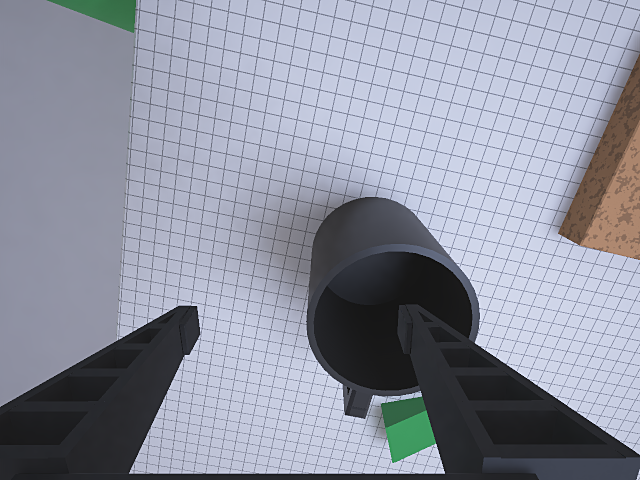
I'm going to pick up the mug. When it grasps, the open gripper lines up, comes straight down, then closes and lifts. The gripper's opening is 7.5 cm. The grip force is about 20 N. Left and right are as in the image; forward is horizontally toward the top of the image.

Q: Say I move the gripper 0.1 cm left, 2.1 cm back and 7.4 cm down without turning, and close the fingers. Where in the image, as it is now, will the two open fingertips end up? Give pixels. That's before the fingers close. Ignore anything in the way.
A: [240, 286] and [371, 285]

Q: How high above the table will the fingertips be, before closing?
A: 5.5 cm

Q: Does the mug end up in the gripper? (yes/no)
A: yes
